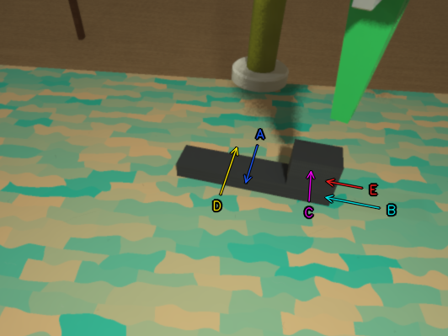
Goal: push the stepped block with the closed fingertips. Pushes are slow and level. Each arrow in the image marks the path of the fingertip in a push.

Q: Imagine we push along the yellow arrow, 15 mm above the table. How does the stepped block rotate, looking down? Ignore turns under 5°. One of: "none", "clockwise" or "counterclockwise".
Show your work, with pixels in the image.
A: The push goes from (220, 194) to (236, 147).
In the image, it goes mostly up.
The center of mass is at (273, 171).
The push's line passes left of the center of mass.
Pushing up, left of the center of mass, turns it clockwise.
Answer: clockwise
